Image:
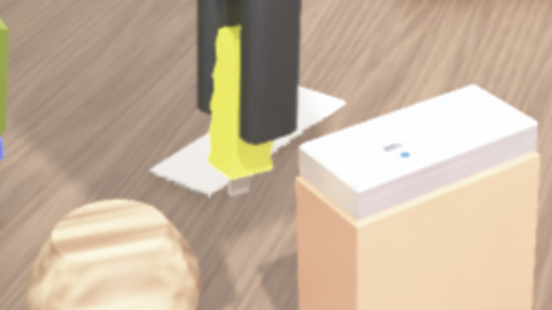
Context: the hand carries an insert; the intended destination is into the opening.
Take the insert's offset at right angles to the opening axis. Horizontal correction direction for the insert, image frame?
right

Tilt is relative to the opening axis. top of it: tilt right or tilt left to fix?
left

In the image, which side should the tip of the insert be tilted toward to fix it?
Right

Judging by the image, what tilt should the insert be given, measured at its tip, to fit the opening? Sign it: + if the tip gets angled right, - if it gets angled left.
6.3°

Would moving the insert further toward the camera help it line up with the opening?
No
